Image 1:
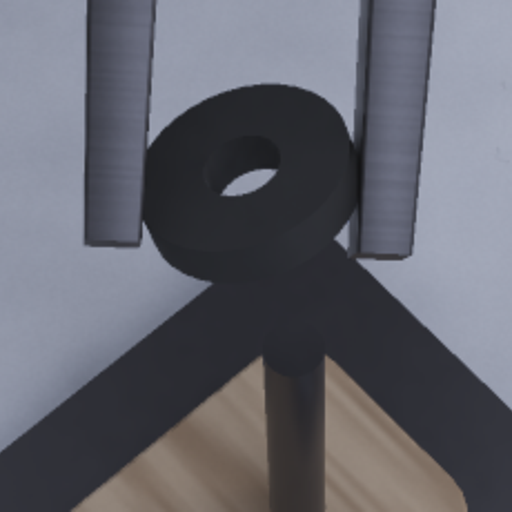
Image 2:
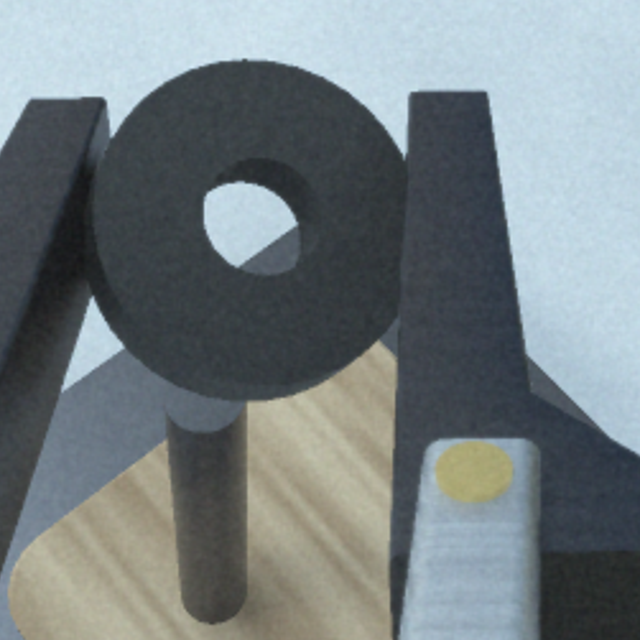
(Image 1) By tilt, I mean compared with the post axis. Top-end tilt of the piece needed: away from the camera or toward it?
The top end needs tilting 14° toward the camera.

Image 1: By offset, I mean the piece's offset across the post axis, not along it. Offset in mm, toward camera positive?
-3.3 mm

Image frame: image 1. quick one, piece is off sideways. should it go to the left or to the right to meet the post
to the right

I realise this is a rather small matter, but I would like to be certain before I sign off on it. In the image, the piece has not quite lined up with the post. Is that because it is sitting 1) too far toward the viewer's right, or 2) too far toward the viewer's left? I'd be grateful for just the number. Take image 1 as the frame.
2

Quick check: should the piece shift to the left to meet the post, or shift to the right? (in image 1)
It should shift to the right.

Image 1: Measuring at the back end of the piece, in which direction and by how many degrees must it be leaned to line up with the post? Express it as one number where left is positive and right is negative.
-14°

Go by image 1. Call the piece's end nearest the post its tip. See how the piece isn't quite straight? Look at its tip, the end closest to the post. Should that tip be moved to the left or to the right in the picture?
Left
